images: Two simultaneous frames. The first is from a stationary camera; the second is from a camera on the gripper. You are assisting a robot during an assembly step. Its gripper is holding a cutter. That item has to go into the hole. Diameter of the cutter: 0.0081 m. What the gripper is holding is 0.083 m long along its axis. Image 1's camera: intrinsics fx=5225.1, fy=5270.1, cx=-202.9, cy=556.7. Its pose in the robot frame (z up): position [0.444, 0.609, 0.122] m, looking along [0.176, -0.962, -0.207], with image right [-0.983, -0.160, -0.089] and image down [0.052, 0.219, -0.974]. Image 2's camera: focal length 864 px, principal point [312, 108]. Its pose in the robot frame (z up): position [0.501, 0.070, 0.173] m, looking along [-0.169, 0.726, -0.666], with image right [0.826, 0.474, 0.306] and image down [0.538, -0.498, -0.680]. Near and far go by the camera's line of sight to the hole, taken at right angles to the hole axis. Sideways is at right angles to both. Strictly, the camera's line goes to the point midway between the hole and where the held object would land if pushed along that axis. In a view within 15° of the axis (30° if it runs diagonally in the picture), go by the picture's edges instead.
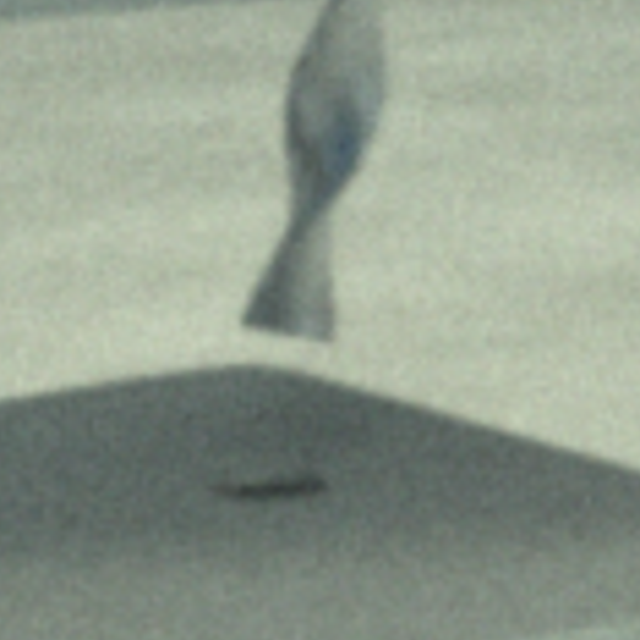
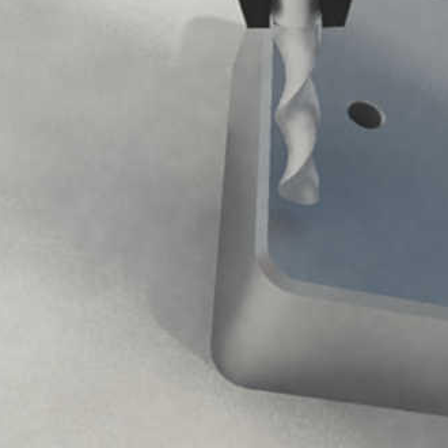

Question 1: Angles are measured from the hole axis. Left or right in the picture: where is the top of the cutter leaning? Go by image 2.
Left
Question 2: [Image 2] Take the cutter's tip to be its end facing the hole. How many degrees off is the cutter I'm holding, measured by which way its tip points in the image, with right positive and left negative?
16°
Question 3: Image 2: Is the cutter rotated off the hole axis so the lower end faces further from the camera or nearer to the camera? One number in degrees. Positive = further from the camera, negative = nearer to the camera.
7
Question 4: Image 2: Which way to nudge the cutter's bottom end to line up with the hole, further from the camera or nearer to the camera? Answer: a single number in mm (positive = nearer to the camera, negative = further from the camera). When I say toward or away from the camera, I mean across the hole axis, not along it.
-37.1
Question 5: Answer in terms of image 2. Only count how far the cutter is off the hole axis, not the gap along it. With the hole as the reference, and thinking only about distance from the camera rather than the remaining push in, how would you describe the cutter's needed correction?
Further from the camera
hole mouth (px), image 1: [274, 485]
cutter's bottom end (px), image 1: [287, 335]
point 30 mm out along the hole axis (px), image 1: [246, 88]
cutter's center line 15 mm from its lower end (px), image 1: [323, 154]
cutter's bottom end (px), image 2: [298, 195]
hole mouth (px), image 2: [365, 113]
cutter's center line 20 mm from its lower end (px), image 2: [297, 126]
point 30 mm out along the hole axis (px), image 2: [415, 16]
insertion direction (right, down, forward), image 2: [-0.31, 0.68, 0.67]
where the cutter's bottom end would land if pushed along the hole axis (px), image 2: [291, 210]
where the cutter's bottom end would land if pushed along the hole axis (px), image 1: [291, 392]
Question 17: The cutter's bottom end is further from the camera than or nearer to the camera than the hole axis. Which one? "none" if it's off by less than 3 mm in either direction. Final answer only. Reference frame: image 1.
further
